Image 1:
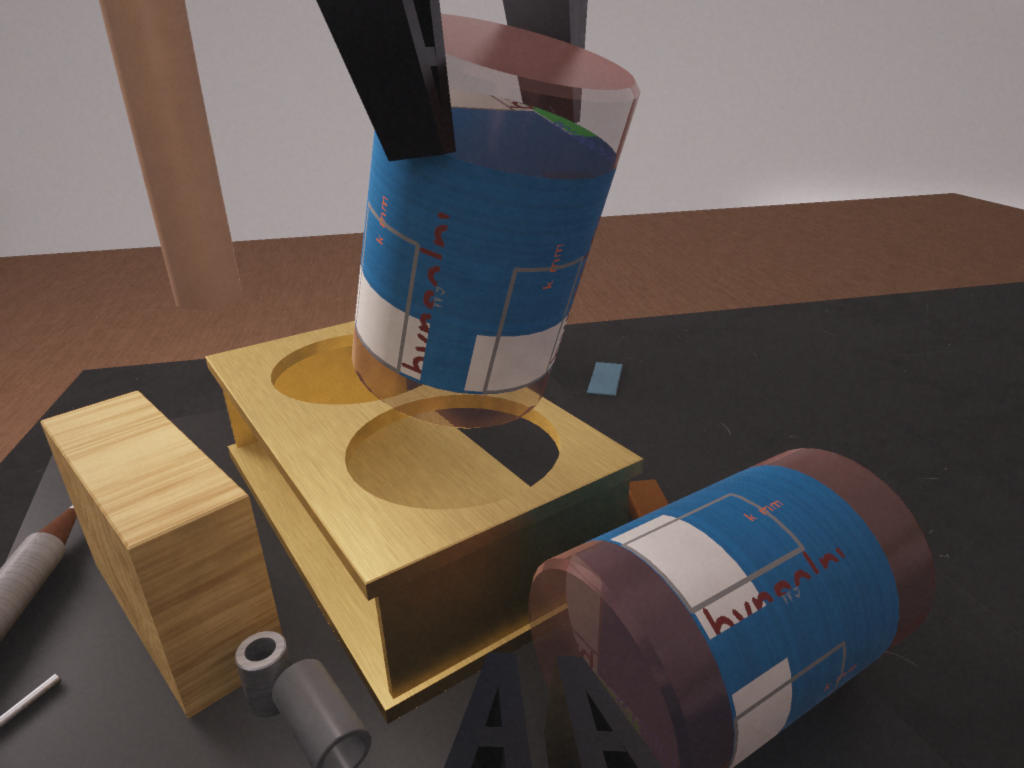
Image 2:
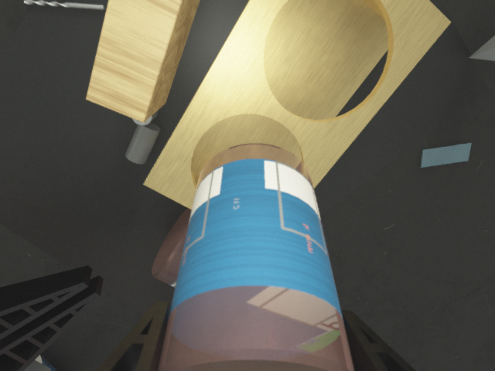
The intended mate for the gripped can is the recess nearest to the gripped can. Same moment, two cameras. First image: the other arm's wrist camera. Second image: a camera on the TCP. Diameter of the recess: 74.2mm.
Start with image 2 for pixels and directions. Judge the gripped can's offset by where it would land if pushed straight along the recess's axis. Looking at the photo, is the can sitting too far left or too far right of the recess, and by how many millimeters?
Too far right, 2 mm

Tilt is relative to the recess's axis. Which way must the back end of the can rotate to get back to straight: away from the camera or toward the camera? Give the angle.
Toward the camera, 16.0°

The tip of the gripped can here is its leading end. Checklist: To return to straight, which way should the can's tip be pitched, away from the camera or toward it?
The tip should be pitched 16.0° away from the camera.

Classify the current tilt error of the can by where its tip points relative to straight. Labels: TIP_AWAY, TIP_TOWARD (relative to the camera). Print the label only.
TIP_TOWARD

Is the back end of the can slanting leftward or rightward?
It slants leftward.
